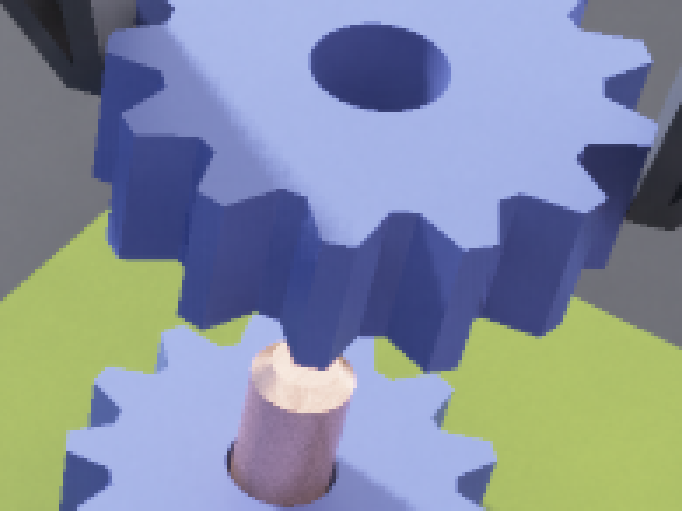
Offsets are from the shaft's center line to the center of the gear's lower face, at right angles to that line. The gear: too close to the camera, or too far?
Too close
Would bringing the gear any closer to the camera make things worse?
Yes
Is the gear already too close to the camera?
Yes
